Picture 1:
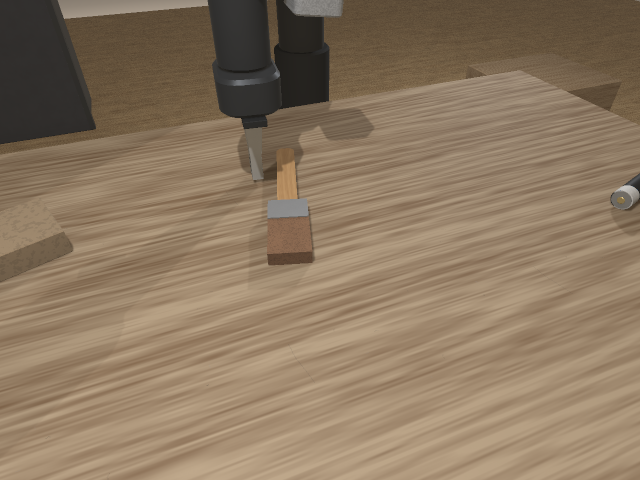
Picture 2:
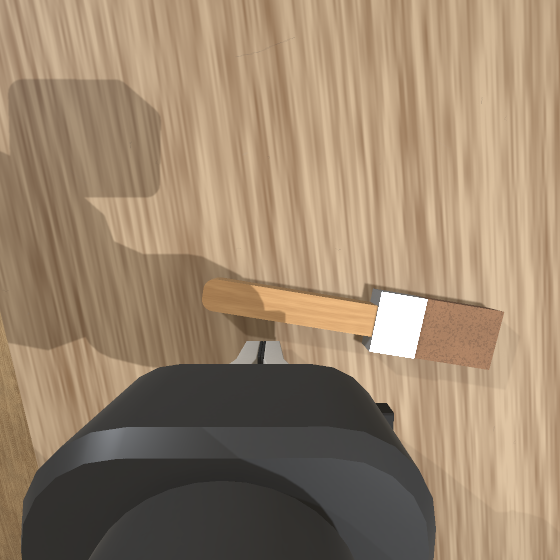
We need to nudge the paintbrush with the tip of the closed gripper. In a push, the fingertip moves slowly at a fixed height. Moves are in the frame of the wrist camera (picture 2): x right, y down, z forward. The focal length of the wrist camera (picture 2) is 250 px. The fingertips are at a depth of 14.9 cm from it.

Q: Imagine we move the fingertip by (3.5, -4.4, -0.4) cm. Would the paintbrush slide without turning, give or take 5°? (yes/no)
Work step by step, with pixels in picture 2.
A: The push goes from (263, 349) to (322, 275).
In picture 2, it goes mostly up.
The center of mass is at (368, 318).
The push's line passes left of the center of mass.
Pushing up, left of the center of mass, turns it clockwise.
Answer: no

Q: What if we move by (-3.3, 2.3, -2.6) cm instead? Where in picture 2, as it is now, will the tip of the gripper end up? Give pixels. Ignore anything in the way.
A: (191, 411)

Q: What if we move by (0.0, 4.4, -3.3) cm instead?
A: (258, 462)

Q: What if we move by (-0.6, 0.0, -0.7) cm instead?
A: (252, 353)

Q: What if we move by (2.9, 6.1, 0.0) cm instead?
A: (312, 452)
